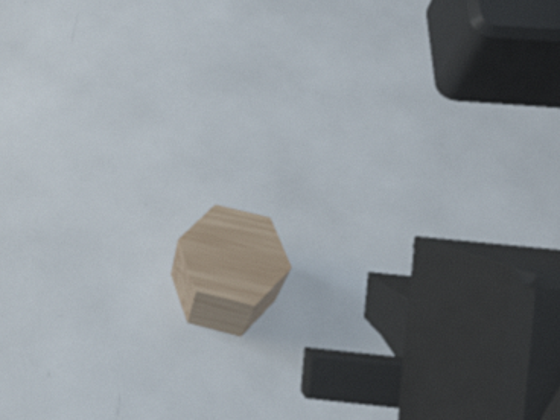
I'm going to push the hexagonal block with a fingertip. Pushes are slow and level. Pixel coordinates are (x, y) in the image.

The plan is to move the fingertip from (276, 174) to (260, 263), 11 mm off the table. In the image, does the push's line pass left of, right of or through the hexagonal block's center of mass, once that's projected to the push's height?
Right of it

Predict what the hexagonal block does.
It slides, and turns clockwise by about 45° (seen from above).
